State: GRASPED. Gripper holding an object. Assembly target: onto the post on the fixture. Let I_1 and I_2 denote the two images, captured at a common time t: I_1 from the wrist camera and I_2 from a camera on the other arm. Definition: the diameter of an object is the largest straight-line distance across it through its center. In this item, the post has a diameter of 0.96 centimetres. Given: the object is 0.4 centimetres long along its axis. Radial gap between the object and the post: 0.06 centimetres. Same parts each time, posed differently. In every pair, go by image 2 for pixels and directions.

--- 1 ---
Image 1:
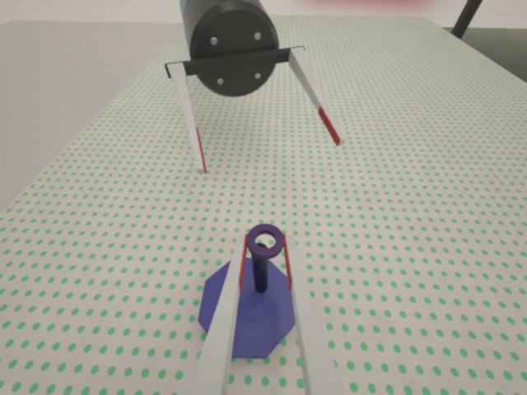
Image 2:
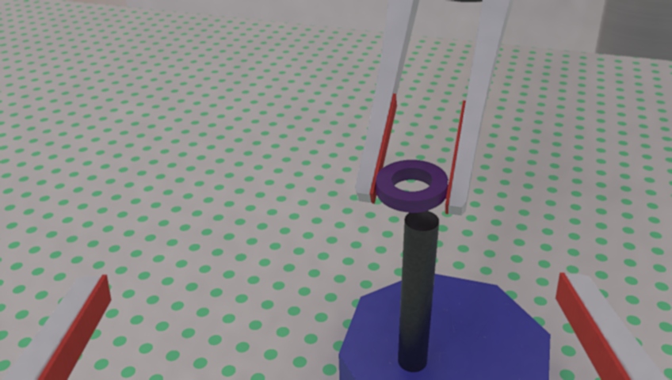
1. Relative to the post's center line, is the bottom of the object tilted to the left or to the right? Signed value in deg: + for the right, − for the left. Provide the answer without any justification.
2
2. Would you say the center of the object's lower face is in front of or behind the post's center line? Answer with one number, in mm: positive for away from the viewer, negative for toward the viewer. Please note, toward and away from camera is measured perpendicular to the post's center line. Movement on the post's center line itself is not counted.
1
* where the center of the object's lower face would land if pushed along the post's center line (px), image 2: (410, 217)

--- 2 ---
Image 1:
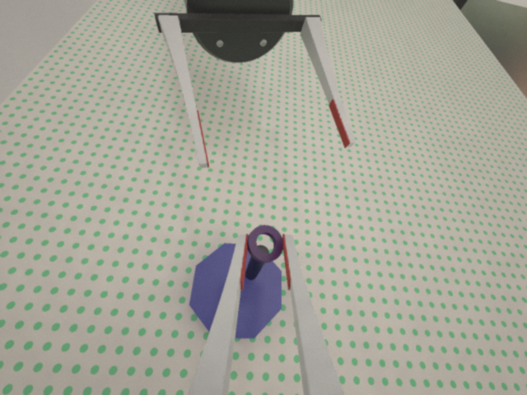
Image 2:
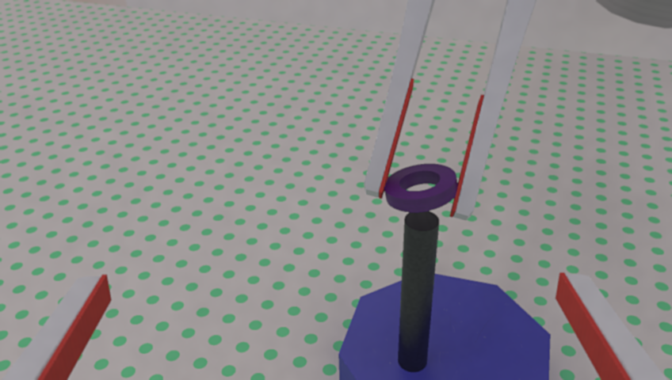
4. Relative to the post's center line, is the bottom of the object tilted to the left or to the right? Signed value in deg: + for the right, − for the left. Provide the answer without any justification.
12
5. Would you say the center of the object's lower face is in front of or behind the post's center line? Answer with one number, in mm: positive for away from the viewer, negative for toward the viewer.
-2
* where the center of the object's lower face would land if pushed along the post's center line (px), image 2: (419, 224)

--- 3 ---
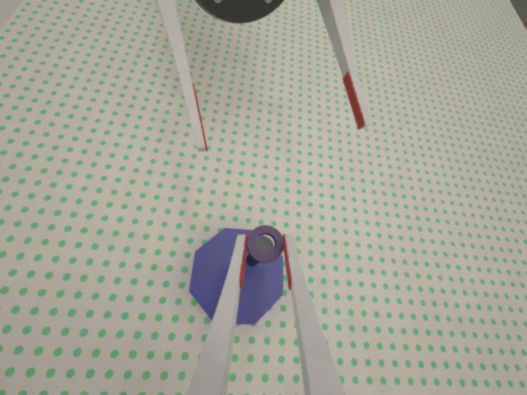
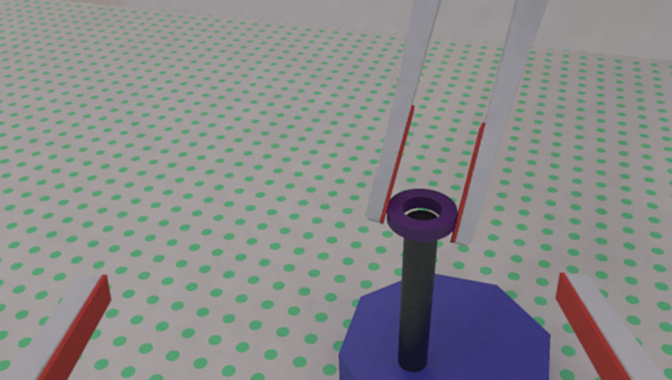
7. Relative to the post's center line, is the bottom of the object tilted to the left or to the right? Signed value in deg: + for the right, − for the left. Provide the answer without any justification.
0
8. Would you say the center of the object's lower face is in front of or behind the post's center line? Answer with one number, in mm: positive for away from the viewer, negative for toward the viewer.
0
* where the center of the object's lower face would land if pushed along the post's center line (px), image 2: (421, 220)

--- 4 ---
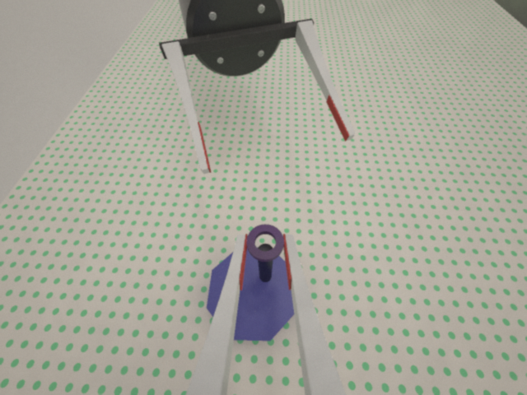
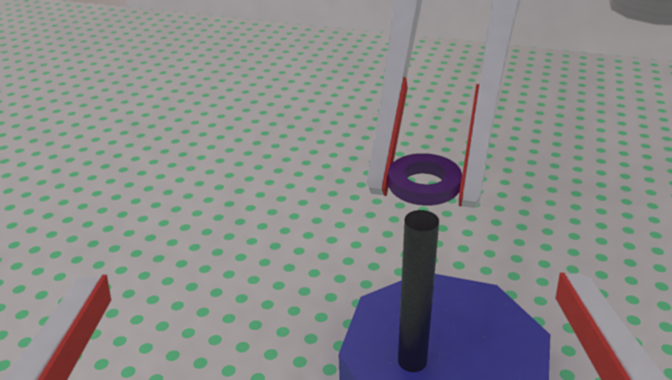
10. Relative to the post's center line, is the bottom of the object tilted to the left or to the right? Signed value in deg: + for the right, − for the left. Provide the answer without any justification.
0
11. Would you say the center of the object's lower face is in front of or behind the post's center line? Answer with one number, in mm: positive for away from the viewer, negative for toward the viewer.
0
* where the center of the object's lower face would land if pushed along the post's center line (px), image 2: (421, 220)
